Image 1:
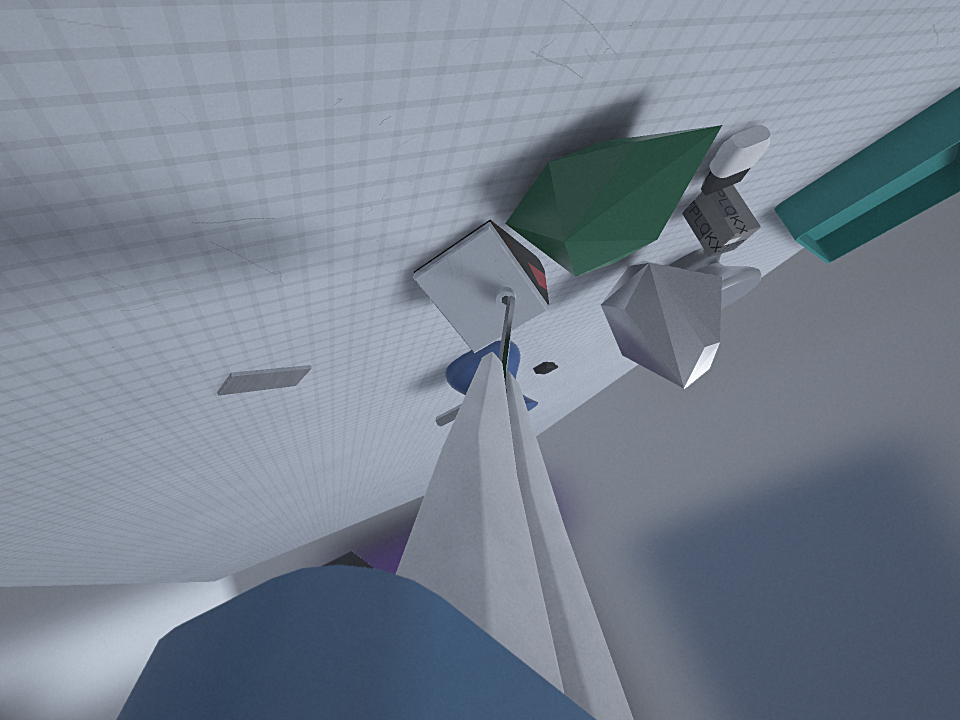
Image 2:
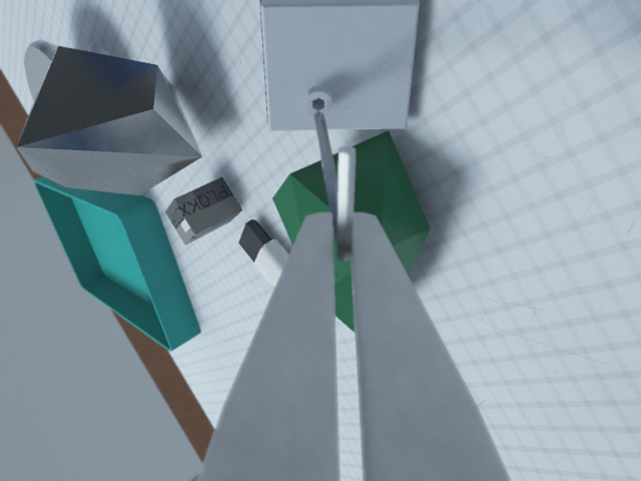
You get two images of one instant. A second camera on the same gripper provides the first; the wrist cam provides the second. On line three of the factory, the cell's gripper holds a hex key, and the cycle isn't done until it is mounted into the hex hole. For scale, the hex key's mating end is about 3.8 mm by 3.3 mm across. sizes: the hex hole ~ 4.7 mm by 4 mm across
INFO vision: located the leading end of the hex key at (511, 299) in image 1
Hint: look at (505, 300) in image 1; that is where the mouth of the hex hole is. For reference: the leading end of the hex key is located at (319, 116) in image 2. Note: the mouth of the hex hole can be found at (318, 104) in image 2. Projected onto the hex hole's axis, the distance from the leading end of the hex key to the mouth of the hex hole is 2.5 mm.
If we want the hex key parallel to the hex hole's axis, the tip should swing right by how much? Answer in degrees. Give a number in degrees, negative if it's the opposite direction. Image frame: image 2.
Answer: +3
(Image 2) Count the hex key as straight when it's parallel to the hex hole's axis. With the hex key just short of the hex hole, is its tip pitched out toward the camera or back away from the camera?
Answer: Back away from the camera
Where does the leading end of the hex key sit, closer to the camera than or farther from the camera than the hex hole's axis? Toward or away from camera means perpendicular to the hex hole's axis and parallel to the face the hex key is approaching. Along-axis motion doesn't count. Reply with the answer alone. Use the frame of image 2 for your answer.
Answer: Farther
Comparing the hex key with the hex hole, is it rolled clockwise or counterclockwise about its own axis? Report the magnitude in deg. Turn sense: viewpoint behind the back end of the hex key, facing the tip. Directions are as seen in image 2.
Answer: 0 deg
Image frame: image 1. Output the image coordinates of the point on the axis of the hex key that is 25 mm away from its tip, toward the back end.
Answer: (508, 324)
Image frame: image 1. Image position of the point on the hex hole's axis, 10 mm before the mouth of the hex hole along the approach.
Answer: (505, 310)
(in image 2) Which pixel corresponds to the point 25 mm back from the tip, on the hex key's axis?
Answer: (325, 152)
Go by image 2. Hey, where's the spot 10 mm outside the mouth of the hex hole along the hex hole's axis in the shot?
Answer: (319, 118)
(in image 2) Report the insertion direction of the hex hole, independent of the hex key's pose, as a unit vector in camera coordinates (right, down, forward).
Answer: [-0.04, -0.62, 0.78]
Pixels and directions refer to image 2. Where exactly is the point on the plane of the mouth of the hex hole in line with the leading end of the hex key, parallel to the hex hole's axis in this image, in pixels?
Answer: (318, 113)
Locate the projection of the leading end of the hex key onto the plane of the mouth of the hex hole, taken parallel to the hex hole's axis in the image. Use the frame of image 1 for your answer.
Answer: (511, 297)
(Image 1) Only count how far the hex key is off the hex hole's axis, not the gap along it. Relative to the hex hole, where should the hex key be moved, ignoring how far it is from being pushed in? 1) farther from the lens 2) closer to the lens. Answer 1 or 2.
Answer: 1
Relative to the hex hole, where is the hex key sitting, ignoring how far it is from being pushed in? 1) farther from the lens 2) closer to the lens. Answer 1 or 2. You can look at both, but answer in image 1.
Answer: 2
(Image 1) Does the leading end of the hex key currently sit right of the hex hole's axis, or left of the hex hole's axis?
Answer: Right
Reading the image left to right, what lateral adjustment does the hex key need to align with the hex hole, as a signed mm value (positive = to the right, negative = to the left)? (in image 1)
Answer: -2.5 mm
